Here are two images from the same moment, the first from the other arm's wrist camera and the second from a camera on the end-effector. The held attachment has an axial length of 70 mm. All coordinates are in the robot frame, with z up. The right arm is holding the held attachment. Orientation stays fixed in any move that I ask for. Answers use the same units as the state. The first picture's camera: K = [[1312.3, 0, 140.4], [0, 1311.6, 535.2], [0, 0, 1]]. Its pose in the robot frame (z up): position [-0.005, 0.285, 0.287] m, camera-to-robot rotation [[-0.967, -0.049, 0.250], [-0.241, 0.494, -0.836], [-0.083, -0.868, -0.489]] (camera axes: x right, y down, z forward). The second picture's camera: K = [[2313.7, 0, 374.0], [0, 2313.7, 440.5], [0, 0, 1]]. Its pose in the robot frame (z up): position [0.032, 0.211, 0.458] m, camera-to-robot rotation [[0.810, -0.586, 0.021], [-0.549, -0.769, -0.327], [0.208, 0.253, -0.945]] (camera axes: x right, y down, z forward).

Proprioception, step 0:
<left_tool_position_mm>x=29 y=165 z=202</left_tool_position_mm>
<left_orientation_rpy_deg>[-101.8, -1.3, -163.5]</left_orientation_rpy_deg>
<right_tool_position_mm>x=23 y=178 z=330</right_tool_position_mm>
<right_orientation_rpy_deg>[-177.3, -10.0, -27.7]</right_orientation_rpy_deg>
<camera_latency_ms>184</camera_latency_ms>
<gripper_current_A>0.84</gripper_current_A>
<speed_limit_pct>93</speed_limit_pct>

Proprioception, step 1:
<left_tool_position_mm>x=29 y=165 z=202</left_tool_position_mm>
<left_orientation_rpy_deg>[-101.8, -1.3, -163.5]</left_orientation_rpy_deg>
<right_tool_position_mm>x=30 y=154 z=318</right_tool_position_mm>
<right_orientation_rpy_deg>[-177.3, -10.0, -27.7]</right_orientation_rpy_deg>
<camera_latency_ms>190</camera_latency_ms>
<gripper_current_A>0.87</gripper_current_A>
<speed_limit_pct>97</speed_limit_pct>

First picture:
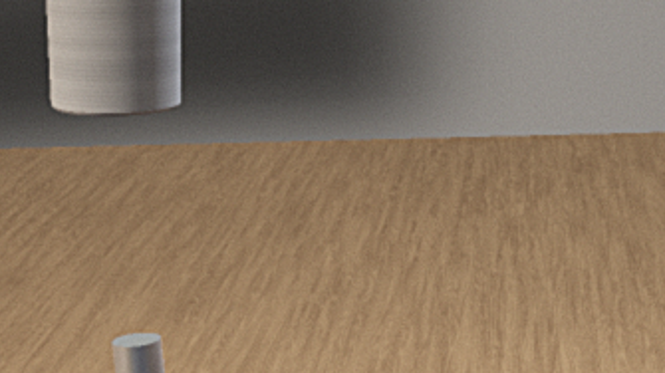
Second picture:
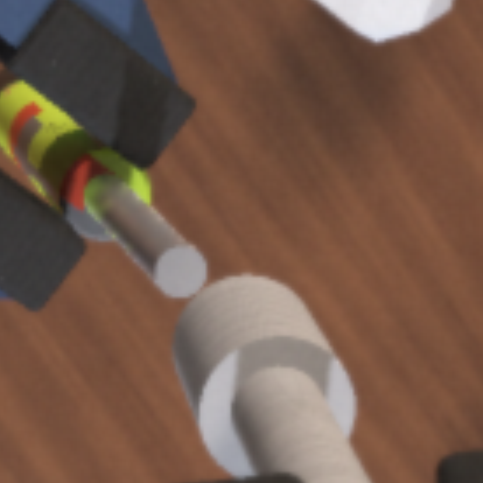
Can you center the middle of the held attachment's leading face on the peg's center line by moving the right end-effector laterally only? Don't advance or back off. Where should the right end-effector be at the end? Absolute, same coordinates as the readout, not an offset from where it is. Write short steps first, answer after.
Now at x=30 y=154 z=318
Move by x=0 y=1 z=0
x: 30 + 0 = 30
y: 154 + 1 = 155
z: 318 + 0 = 318
So: x=30 y=155 z=318
